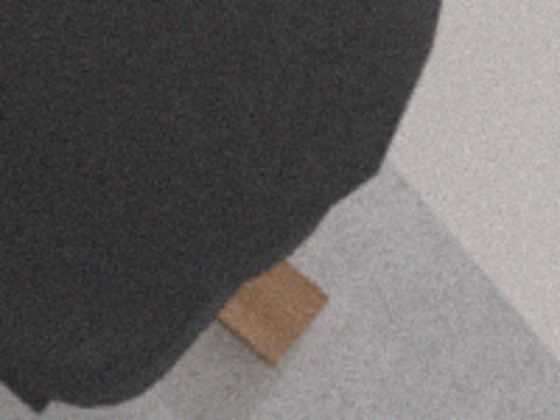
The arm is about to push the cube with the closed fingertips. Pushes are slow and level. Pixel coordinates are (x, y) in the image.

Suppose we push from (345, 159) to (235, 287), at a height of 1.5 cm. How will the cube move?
It slides, and turns counterclockwise by about 55° (seen from above).
